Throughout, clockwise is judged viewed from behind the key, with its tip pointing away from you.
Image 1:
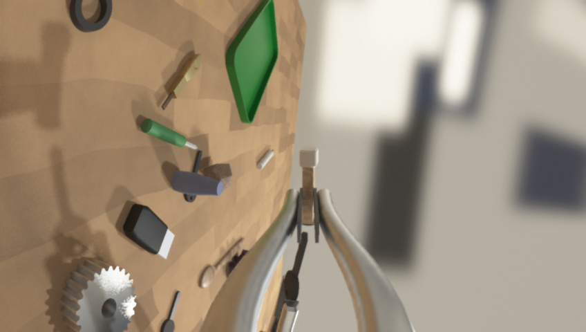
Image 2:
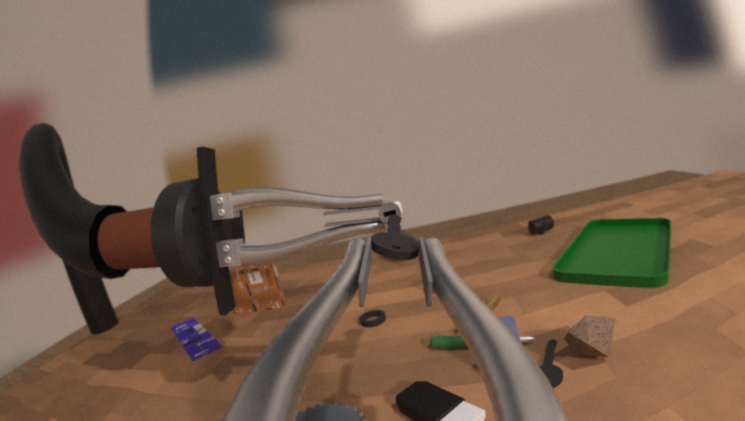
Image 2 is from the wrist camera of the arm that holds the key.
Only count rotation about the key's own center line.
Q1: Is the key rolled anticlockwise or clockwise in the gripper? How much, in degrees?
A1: Clockwise, 11°

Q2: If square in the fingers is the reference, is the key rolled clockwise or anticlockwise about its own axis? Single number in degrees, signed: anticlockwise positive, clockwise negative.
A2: -11
